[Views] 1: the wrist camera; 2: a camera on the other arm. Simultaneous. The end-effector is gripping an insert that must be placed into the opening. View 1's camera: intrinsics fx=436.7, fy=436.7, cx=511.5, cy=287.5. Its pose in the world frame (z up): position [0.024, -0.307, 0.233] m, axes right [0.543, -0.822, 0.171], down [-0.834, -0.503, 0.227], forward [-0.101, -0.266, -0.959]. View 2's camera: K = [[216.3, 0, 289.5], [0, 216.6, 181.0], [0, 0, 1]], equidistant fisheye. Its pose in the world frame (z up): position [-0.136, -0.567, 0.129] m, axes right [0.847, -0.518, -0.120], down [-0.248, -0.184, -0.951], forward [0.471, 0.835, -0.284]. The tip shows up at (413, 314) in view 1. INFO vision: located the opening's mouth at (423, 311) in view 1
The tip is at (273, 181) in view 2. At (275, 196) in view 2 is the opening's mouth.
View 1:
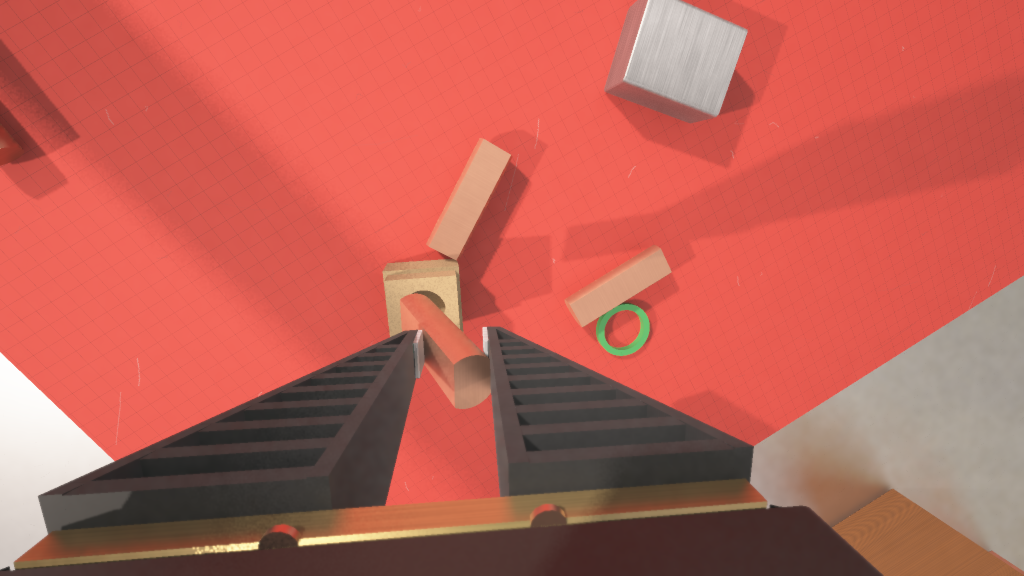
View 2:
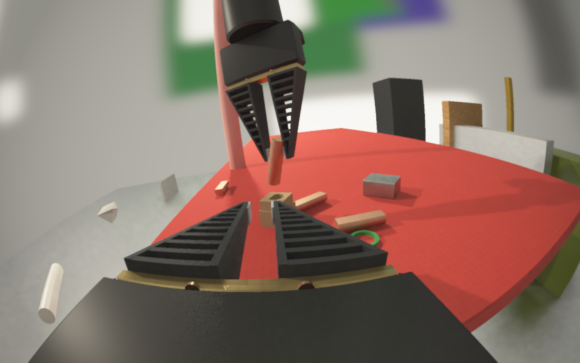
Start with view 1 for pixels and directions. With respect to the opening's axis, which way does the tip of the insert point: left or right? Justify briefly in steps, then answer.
Tip at (413, 314)
50 mm back along its center line: (460, 370)
If it were straight, that would be at (406, 361)
The difference has a component of 55.2 px right
At about 3.21 px/mm, that's 55.2 / 3.21 = 17.2 mm
Its tail end leans asin(17.2 / 50) = 20° that way, so its tip points left
=> left

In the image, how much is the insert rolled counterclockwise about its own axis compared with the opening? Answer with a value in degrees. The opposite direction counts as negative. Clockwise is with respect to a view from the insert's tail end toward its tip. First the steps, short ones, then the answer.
Across its tip, its midline runs from (396, 317) to (430, 311)
Matched to the opening, that would run from (396, 318) to (430, 311)
So it's rolled about 2° clockwise
=> -2

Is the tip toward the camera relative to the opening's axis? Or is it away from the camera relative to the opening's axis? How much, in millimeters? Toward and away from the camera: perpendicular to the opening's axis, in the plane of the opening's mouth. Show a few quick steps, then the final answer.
View 1: tip at (413, 314), opening at (423, 311)
View 2: tip at (273, 181), opening at (275, 196)
Let g be the gap along the axis, d the offset away from view 1's camera, and s the offset to the right in view 1
s ≈ -4.3 mm
In view 1 it looks 1.4 mm out along the axis: 0.28 g + 0.96 d + 0.04 s = 1.4
In view 2 it looks 19.4 mm out along the axis: 0.94 g - 0.26 d - 0.22 s = 19.4
Solving: g = 18.6 mm, d = -3.8 mm
=> toward, 3.8 mm

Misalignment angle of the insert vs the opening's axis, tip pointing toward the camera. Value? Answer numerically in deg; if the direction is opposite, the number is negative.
4

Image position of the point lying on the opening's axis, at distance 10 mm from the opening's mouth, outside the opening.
(423, 318)

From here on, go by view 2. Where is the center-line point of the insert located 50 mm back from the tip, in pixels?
(277, 144)

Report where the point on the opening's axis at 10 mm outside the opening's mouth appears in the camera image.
(274, 189)

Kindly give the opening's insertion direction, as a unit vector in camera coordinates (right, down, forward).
[0.12, 0.95, 0.28]

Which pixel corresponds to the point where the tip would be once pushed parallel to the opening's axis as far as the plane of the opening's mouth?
(275, 195)

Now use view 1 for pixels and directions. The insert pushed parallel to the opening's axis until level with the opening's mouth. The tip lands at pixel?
(415, 302)

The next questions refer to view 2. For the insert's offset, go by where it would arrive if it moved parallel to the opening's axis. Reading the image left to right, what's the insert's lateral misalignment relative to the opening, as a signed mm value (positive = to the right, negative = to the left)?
-0.7 mm

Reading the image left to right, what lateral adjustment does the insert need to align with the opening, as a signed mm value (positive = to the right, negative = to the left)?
+0.7 mm

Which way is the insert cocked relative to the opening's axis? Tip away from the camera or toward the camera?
away

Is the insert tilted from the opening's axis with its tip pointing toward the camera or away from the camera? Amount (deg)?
away, 16 degrees
